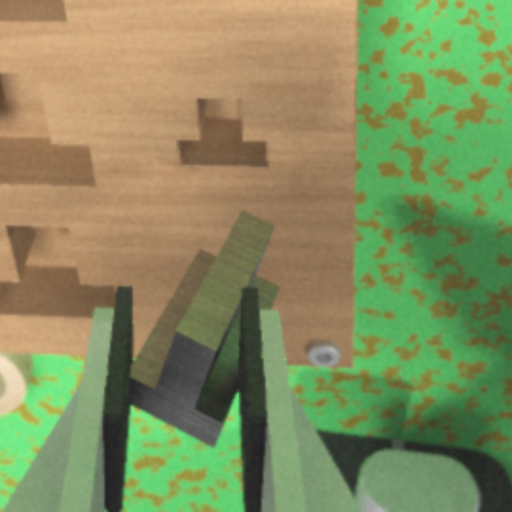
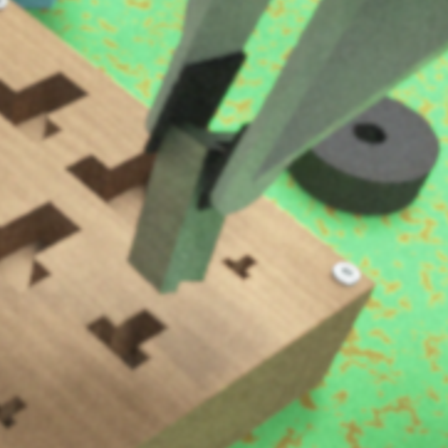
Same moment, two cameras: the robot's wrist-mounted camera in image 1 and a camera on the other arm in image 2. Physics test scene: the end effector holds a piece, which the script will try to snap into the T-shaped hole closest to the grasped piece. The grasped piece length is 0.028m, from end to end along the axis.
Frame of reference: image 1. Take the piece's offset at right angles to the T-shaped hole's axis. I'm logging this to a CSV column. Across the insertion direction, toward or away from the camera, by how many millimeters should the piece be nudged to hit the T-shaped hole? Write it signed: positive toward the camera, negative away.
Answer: 1.1
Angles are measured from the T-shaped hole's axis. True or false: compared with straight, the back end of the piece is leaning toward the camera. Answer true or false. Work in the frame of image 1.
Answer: true
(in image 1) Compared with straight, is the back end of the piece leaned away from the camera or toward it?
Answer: Toward the camera
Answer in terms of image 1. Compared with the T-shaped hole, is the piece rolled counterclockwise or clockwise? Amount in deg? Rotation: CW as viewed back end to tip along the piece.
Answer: Clockwise, 18 degrees
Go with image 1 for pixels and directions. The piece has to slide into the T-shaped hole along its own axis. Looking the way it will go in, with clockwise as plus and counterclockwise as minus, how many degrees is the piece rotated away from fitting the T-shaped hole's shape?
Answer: +18°
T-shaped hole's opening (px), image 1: [221, 134]
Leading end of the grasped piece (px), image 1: [245, 253]
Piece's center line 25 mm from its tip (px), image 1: [187, 368]
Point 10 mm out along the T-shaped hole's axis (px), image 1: [215, 179]
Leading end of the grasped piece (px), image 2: [170, 276]
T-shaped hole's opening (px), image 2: [132, 332]
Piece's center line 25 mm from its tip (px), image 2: [211, 149]
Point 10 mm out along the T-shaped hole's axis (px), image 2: [143, 299]
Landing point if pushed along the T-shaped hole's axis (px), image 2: [144, 352]
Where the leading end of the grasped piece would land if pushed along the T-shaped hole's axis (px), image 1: [254, 143]
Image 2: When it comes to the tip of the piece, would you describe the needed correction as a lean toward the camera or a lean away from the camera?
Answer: Away
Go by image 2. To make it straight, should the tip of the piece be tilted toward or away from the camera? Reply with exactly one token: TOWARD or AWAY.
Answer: AWAY
